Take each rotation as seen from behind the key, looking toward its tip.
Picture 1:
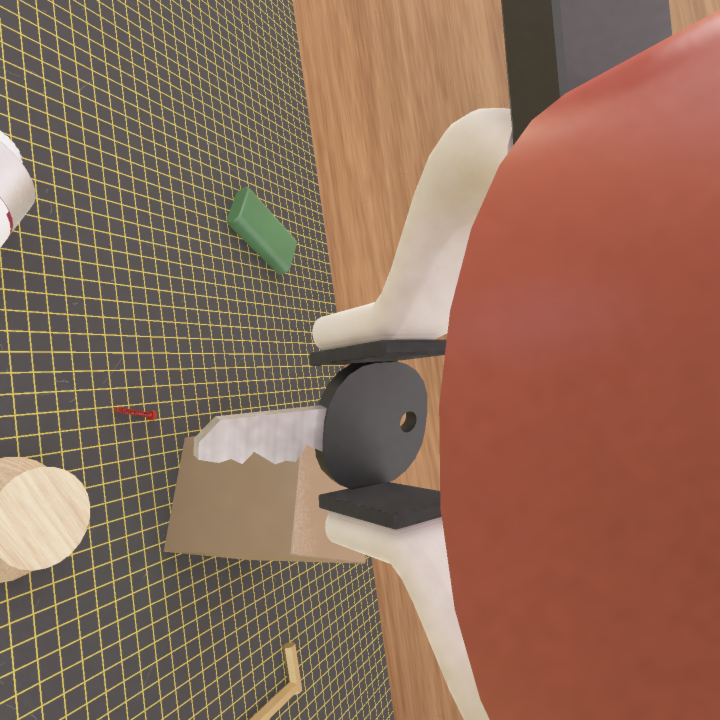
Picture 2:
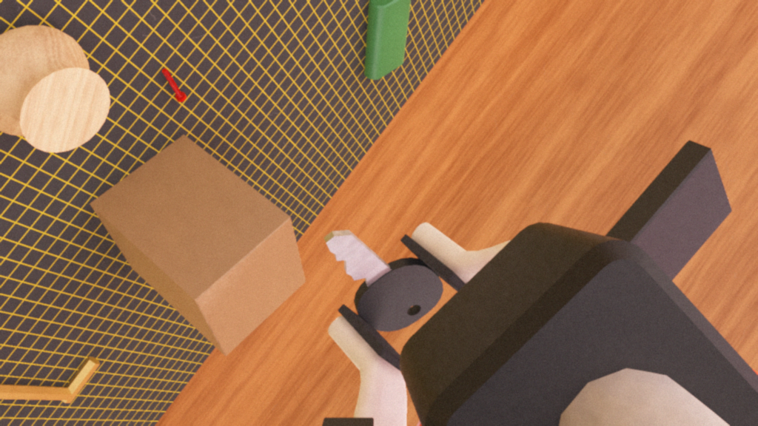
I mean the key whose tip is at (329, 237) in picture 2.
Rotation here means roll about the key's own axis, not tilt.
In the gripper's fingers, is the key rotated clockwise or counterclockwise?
Counterclockwise
